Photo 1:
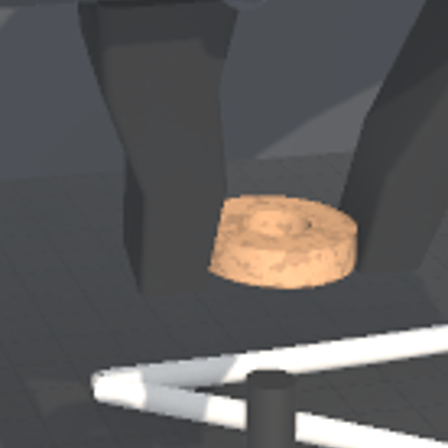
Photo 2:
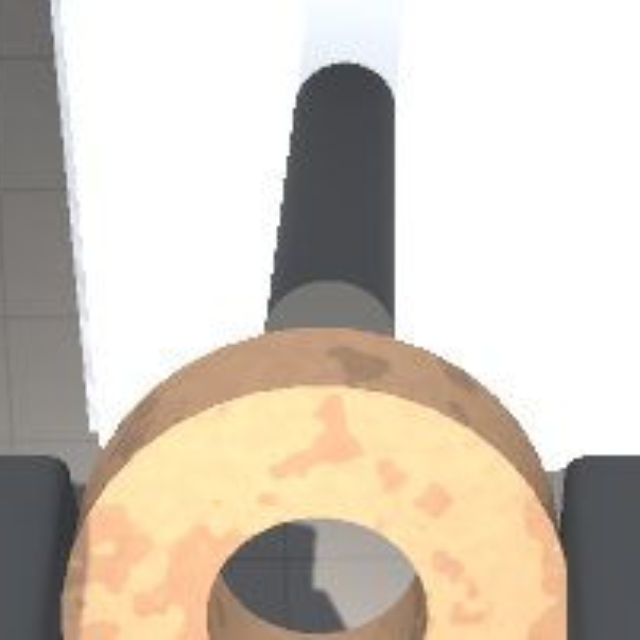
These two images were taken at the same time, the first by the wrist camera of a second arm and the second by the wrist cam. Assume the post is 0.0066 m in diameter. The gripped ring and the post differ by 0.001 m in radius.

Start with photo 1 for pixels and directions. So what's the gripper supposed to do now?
It's lined up and straight, so slide it straight on.
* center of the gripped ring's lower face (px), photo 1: (274, 259)
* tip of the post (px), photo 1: (271, 378)
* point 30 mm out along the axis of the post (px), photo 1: (274, 154)
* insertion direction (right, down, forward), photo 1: [0.02, 0.98, 0.22]
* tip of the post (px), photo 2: (329, 341)
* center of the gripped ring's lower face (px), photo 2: (319, 542)
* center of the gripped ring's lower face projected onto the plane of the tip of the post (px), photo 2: (332, 344)
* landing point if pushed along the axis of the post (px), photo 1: (272, 379)
